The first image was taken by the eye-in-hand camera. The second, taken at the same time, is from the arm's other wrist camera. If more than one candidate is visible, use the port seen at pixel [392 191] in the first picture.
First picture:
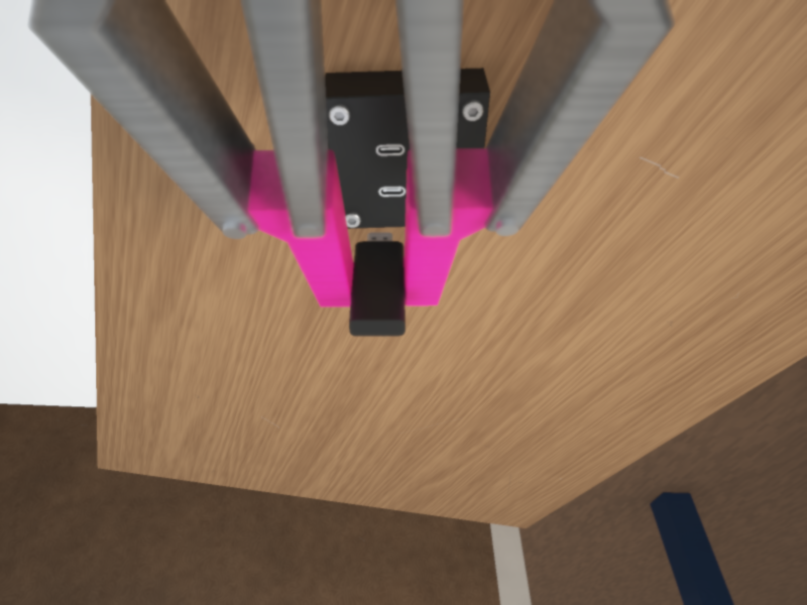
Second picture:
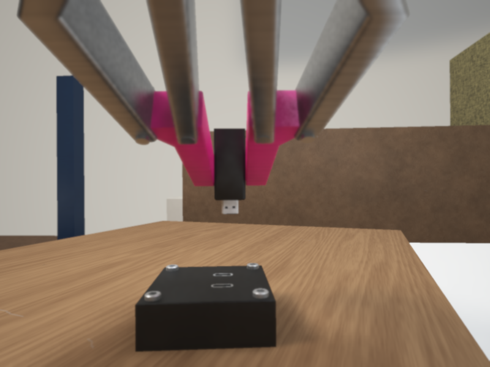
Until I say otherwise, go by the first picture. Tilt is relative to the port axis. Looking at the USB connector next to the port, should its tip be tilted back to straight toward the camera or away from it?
Its tip should be tilted back toward the camera.
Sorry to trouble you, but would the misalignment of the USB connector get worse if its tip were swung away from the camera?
Yes
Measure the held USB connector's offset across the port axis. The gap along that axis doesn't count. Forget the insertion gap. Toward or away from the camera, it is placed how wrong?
Too much toward the camera
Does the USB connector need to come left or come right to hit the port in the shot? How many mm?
Right, 4.2 mm
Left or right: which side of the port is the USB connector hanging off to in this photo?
left
